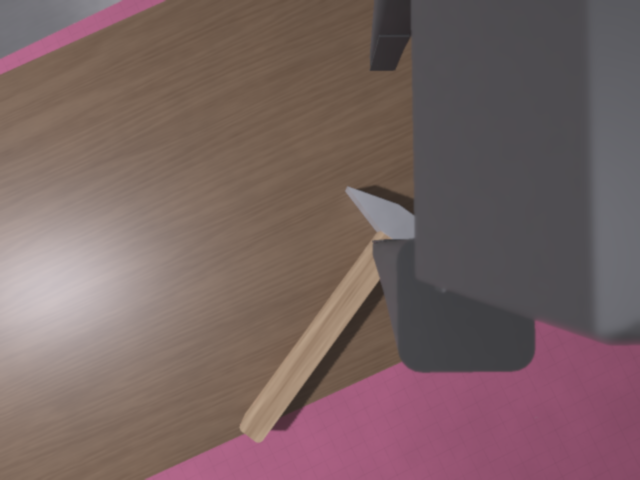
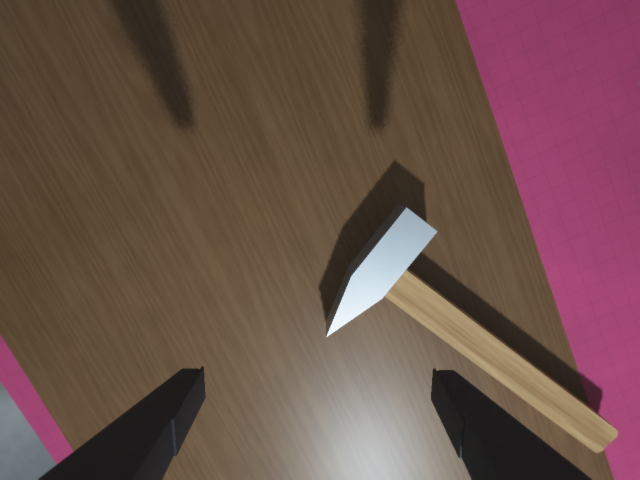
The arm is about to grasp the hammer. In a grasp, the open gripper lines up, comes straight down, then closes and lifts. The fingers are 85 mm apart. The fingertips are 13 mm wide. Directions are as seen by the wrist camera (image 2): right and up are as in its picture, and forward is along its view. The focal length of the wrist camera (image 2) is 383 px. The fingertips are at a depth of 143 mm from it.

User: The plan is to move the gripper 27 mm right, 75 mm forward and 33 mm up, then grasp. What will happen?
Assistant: It's held firmly, and lifts cleanly.

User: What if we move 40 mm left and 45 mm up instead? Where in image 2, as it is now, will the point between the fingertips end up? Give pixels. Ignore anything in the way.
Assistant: (212, 262)
